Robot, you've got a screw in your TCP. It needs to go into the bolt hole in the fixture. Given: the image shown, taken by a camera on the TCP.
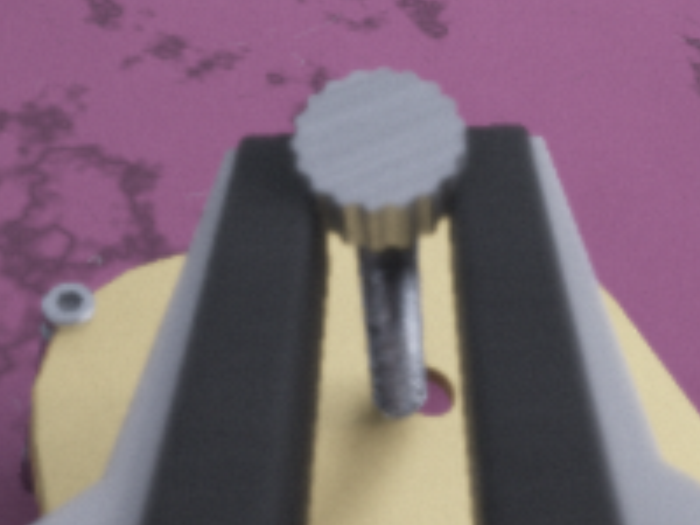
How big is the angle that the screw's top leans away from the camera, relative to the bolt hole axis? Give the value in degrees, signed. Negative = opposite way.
-17
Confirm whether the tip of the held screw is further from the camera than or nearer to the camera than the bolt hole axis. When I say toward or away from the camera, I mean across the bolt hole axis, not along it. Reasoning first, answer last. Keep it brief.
Tip at (398, 392), bolt hole at (427, 390)
Gap along the axis ≈ 1.1 mm
Pushed straight in, it lands at (396, 399)
Its miss has a component of 20.7 px nearer to the camera
Scale that way ≈ 7.87 px/mm
Offset = 20.7 / 7.87 = 2.6 mm
=> Nearer
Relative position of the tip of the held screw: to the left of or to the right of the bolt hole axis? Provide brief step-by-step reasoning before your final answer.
Tip at (398, 392), bolt hole at (427, 390)
Gap along the axis ≈ 1.1 mm
Pushed straight in, it lands at (396, 399)
Its miss has a component of 26.9 px to the left
Scale that way ≈ 9.65 px/mm
Offset = 26.9 / 9.65 = 2.8 mm
=> Left
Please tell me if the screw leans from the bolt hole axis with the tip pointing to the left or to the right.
Right
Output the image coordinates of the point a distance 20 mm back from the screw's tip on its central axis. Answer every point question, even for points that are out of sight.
(390, 282)
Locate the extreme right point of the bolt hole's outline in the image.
(455, 402)
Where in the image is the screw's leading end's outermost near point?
(390, 419)
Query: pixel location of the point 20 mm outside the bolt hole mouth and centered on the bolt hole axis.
(474, 249)
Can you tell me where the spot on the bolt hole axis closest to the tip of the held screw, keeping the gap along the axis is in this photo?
(429, 383)
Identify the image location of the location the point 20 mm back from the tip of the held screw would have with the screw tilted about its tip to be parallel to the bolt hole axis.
(445, 248)
